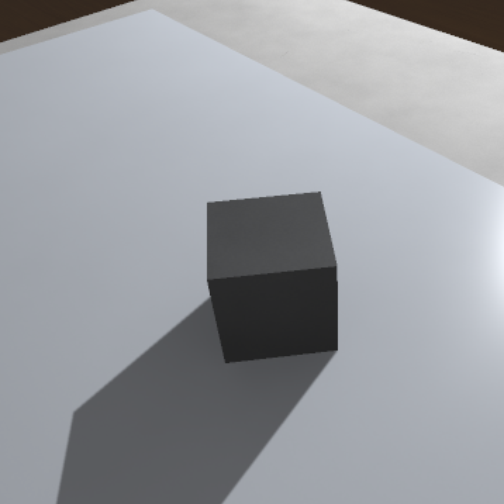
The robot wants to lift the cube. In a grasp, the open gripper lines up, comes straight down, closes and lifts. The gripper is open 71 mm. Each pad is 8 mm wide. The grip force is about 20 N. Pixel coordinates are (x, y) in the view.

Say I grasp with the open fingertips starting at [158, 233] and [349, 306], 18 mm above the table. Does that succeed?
Yes
